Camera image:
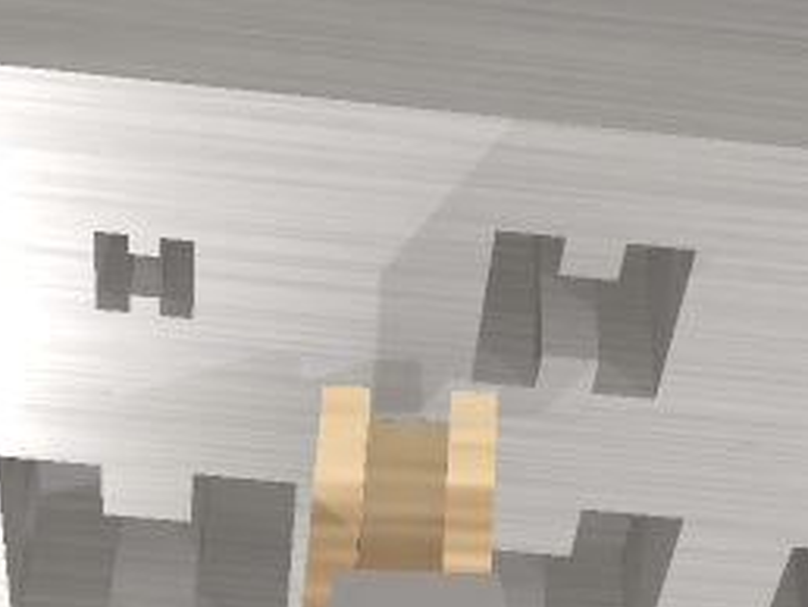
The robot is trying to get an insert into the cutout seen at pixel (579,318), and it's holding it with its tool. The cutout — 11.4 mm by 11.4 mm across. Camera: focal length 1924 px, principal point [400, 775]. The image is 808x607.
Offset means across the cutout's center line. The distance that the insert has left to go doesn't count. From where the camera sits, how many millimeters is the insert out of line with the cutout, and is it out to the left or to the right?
10.1 mm, to the left

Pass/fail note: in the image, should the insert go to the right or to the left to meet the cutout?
To the right

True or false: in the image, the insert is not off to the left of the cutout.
False

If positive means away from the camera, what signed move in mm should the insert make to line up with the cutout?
-6.3 mm

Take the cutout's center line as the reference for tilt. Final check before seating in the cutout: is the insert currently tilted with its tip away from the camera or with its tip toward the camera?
It is tilted with its tip 3° toward the camera.

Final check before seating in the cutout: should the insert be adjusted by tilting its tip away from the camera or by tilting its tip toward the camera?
It should be adjusted by tilting its tip 3° away from the camera.

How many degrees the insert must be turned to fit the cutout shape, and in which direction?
5° clockwise
